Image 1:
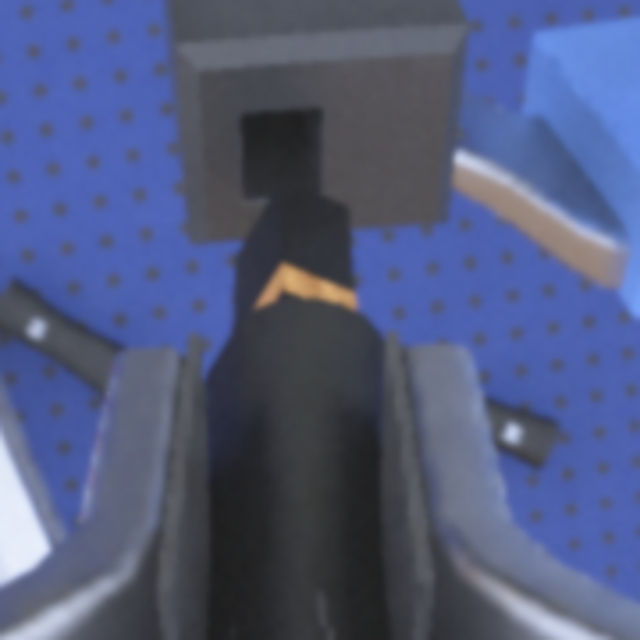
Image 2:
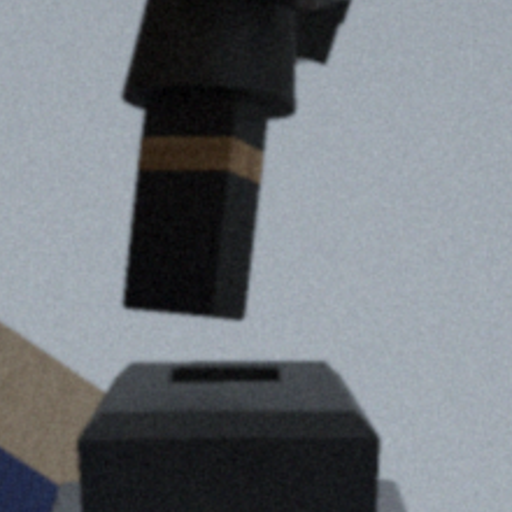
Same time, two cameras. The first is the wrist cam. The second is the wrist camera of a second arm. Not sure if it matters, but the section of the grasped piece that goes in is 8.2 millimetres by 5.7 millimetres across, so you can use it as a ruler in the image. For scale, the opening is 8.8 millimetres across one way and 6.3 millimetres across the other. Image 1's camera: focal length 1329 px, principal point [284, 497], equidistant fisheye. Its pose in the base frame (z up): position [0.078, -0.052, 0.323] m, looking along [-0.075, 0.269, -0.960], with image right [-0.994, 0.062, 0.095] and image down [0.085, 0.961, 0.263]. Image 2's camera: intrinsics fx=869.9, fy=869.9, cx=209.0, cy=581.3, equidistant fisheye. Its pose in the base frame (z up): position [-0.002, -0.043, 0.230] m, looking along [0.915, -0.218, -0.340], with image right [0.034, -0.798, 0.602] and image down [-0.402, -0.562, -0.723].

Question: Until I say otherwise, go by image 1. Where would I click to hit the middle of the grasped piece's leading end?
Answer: [291, 229]
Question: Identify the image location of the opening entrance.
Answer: [282, 156]
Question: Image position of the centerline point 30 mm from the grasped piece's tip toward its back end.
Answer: [294, 516]
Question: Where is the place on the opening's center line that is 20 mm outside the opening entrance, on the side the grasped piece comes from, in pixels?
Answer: [320, 341]
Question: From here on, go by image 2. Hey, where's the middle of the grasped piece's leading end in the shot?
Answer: [183, 315]
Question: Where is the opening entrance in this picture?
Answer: [225, 374]
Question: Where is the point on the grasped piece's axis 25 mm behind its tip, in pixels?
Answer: [218, 19]
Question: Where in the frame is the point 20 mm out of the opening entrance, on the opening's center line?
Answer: [222, 127]
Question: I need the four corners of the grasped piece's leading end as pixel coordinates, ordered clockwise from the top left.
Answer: [124, 309], [159, 312], [210, 318], [242, 321]
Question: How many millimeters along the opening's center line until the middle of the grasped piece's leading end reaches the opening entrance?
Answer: 4.9 mm
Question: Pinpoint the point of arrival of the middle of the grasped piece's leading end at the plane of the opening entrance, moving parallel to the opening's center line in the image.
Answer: [184, 374]
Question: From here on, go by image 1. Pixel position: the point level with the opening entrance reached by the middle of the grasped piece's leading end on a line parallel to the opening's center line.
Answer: [283, 188]
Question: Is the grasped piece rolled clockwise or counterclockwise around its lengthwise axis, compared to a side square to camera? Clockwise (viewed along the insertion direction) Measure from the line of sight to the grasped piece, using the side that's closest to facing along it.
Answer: Clockwise
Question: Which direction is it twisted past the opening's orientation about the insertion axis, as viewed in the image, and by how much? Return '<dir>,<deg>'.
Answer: clockwise,28
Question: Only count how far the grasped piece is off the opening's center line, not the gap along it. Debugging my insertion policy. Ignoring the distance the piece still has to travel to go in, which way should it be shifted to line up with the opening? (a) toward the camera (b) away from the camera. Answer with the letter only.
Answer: a
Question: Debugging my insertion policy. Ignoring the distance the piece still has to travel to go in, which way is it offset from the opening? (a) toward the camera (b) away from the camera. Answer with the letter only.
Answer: b
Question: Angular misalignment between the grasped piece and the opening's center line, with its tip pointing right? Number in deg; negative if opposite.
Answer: 6
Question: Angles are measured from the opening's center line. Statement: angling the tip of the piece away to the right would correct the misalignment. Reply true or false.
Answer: false
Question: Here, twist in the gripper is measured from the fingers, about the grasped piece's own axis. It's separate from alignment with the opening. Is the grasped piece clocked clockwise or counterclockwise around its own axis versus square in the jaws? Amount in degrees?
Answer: Clockwise, 28°
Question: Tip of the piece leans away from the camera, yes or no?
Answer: Yes
